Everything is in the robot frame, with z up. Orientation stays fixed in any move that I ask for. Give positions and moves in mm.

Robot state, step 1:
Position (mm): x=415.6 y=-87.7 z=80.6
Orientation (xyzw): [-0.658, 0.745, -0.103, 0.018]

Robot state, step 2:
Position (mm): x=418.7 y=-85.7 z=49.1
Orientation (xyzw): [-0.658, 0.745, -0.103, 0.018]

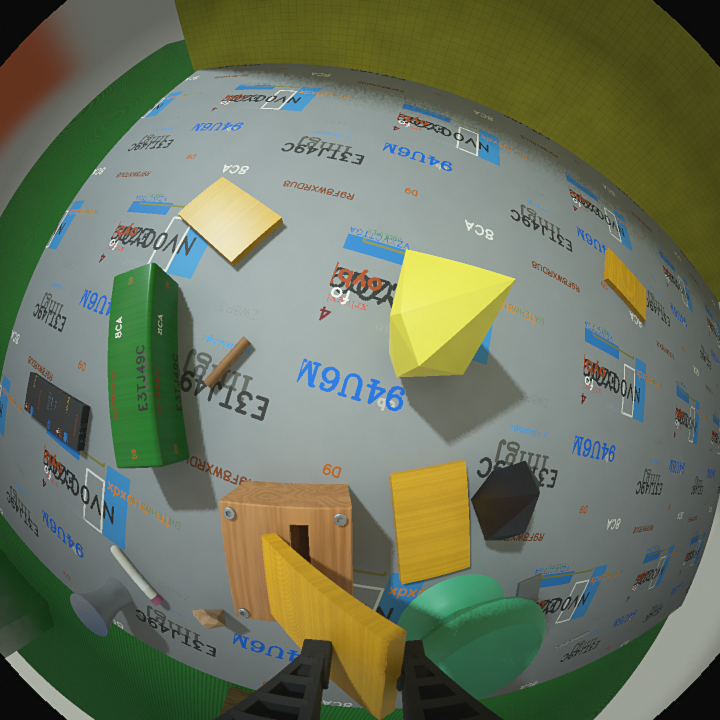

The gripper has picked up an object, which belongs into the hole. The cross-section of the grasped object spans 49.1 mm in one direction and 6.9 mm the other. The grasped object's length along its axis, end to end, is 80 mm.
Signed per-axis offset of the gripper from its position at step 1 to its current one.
x=3.1 y=2.0 z=-31.5
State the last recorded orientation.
[-0.658, 0.745, -0.103, 0.018]
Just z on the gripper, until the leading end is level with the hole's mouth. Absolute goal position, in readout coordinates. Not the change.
x=418.7 y=-85.7 z=46.2
